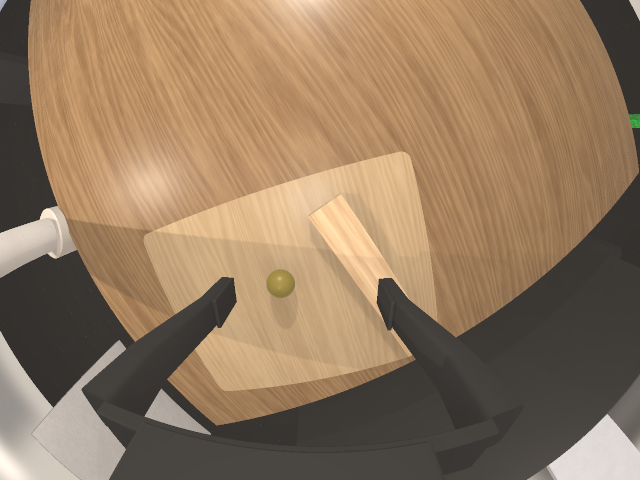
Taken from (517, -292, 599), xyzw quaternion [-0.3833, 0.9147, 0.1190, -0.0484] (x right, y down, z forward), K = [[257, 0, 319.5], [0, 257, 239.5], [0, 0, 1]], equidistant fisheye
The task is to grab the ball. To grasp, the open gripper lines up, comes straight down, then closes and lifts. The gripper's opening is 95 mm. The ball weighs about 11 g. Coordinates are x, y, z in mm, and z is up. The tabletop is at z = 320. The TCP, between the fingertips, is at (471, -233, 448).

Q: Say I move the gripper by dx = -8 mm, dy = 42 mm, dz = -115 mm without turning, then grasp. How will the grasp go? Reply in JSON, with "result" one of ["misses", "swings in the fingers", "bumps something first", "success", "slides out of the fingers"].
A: {"result": "success"}

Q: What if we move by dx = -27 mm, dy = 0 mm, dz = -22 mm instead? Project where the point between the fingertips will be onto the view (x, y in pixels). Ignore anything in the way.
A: (332, 301)

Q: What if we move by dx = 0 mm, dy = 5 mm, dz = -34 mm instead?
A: (303, 276)
